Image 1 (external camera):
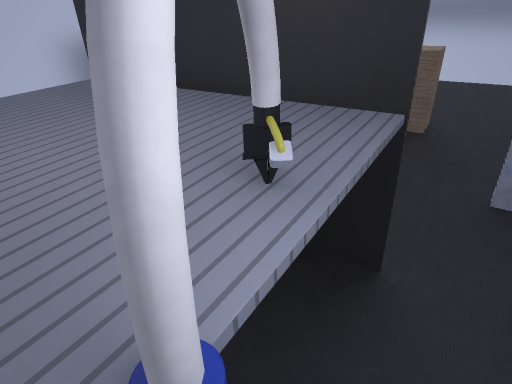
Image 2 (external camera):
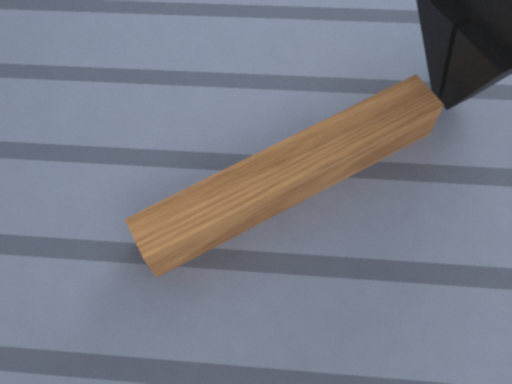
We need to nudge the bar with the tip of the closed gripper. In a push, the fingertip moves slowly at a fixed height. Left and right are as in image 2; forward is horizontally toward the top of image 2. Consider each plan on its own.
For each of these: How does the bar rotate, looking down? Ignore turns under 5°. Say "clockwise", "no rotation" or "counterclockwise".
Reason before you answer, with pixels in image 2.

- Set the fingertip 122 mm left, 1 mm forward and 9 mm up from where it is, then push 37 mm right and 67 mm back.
Center of mass: [290, 172]
Path: [197, 90] to [277, 217]
Looking along the push, its line passes 16 mm right of the center of mass.
Pushing on the right turns it counterclockwise.
Answer: counterclockwise

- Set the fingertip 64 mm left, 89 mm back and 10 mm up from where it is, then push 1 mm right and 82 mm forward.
Center of mass: [290, 172]
Path: [330, 269] to [322, 98]
Looking along the push, its line passes 15 mm right of the center of mass.
Pushing on the right turns it counterclockwise.
Answer: counterclockwise
